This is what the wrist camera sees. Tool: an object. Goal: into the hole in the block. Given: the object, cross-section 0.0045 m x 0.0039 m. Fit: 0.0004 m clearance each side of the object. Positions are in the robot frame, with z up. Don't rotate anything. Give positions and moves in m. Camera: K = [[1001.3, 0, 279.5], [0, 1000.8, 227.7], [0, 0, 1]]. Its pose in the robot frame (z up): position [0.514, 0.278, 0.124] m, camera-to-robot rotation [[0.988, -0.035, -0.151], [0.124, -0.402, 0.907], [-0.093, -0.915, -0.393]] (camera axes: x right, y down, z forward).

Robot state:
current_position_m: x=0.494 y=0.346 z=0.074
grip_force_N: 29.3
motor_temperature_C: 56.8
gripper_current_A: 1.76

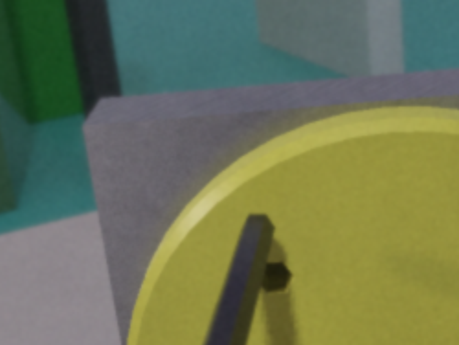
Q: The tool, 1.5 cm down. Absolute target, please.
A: x=0.494 y=0.346 z=0.059

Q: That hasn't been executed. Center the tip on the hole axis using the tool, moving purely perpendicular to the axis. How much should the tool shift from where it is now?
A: x=0.001 y=0.000 z=-0.011
